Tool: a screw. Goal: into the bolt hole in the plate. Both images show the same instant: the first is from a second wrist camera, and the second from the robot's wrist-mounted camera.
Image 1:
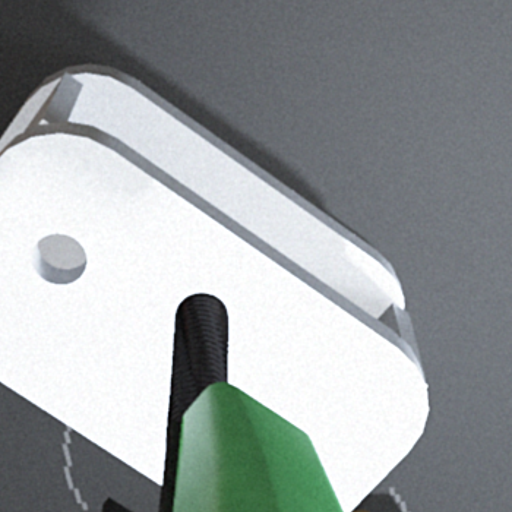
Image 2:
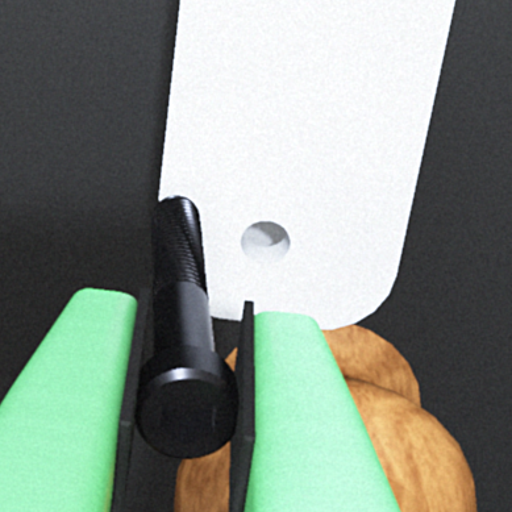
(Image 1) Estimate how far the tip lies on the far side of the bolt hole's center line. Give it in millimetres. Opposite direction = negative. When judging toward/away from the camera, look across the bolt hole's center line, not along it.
-6.4

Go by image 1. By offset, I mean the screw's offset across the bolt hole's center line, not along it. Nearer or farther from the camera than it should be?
nearer

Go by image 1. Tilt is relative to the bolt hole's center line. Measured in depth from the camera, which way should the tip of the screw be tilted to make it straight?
Away from the camera

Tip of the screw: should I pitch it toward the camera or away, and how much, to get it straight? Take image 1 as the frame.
Away, 5°

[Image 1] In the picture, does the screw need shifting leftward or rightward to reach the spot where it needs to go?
It needs shifting leftward.

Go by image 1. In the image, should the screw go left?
Yes

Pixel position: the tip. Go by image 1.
(202, 314)

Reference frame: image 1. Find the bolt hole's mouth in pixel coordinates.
(59, 259)

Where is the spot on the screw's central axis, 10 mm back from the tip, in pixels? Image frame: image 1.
(199, 366)

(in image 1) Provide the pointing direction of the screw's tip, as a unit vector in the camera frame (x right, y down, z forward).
[0.07, -0.50, 0.86]

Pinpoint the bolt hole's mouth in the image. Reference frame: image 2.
(265, 242)

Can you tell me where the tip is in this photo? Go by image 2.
(175, 216)

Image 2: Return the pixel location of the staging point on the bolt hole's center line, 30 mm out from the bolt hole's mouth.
(269, 367)

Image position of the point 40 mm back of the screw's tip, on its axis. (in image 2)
(186, 403)

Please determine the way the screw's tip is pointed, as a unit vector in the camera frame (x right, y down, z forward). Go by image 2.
[0.00, -0.35, 0.94]

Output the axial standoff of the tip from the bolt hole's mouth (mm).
20.0 mm

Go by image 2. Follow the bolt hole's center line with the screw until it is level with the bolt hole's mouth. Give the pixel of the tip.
(184, 147)

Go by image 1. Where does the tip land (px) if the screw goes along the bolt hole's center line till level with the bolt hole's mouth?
(207, 241)
